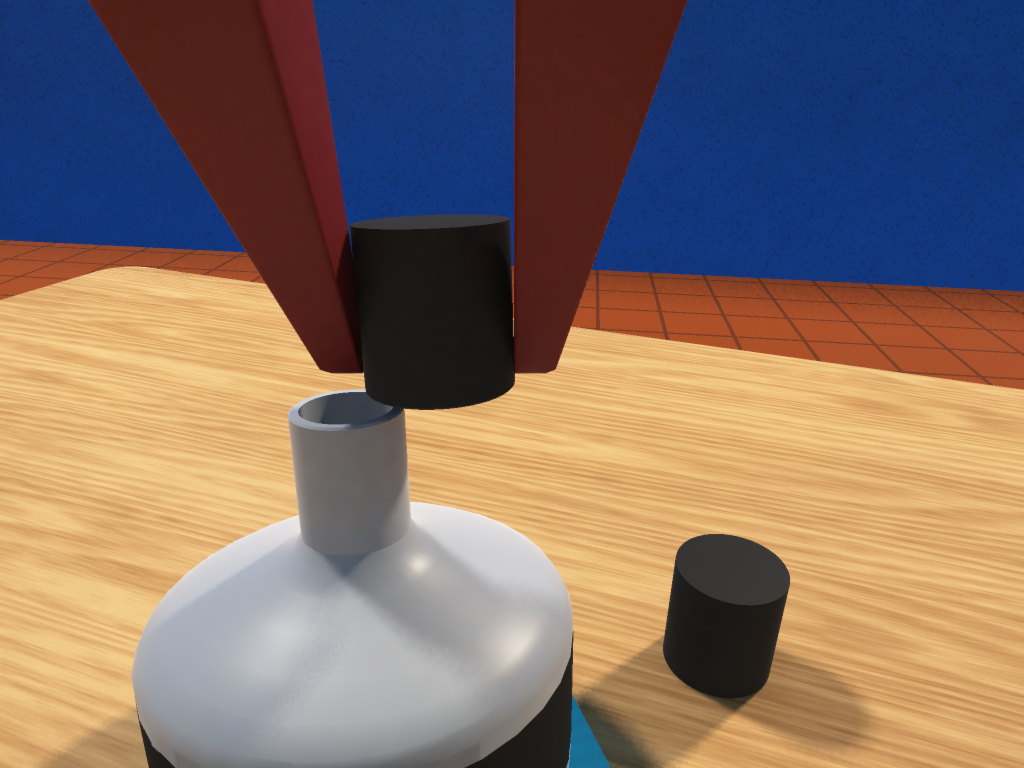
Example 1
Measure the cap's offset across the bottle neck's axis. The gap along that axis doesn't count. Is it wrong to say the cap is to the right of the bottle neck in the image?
No

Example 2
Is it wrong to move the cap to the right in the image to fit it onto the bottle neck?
Yes
